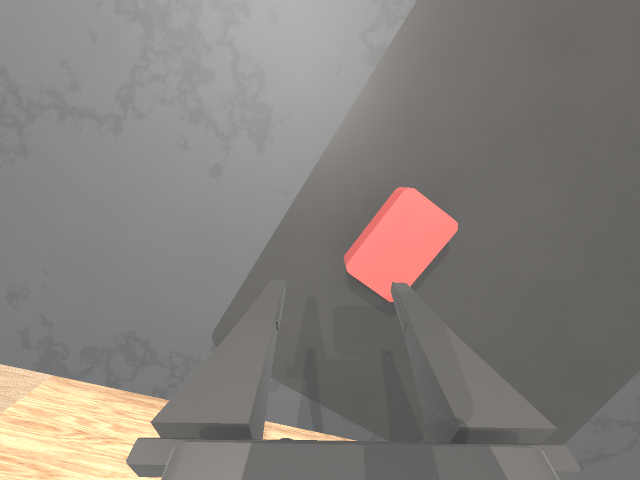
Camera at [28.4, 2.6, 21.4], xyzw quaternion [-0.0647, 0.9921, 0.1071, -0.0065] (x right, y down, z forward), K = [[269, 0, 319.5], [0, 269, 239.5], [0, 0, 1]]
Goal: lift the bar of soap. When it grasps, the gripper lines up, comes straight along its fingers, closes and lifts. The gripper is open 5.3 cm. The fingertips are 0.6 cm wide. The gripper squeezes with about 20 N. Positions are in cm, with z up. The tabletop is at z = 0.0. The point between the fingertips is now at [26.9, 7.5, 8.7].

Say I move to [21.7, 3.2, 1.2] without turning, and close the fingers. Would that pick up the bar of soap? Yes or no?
No

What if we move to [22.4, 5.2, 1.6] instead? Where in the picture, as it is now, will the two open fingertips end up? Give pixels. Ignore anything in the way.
[359, 226] and [430, 227]

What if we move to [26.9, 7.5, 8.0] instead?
[287, 279] and [387, 281]

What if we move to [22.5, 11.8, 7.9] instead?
[356, 358] and [449, 360]

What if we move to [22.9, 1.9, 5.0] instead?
[369, 181] and [458, 182]
